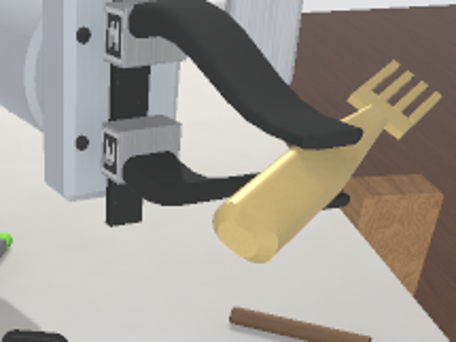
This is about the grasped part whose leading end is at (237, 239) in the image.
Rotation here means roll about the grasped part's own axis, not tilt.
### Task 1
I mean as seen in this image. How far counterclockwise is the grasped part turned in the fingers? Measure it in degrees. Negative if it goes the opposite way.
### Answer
-29
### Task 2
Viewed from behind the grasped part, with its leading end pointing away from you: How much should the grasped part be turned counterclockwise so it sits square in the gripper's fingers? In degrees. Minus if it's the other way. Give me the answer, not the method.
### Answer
-29
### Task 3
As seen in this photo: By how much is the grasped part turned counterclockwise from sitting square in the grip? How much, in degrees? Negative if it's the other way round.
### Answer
-29
